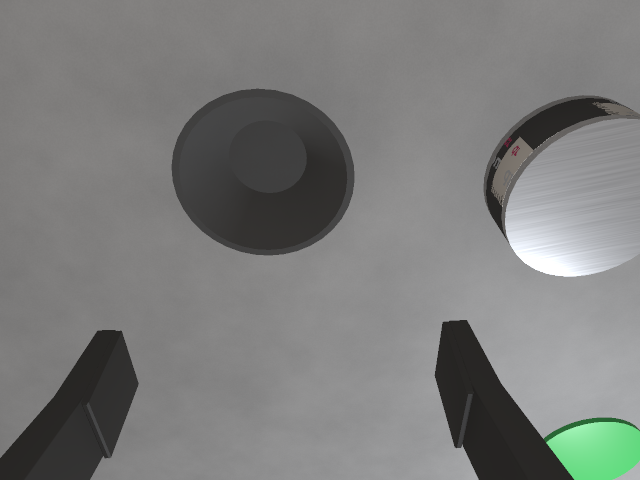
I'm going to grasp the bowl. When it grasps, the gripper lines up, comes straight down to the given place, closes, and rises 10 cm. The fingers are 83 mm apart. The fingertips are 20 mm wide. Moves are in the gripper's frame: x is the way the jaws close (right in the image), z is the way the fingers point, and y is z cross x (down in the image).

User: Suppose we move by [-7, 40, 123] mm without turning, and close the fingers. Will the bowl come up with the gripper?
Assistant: No.

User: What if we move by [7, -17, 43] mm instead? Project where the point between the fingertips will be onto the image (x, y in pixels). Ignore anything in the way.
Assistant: [308, 218]

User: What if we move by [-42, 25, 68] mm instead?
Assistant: [195, 278]
